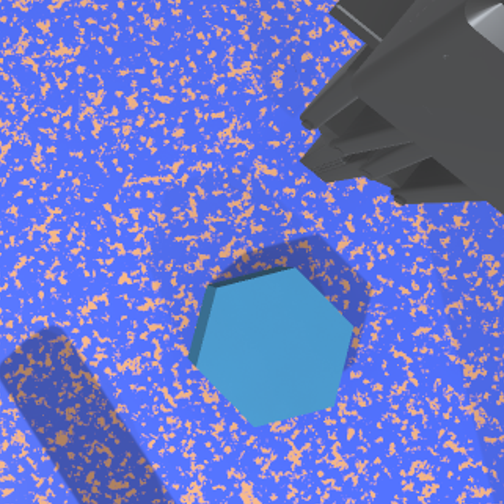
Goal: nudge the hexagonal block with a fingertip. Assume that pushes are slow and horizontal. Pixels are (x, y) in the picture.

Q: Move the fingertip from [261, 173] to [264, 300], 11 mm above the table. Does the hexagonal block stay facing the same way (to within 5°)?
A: Yes.
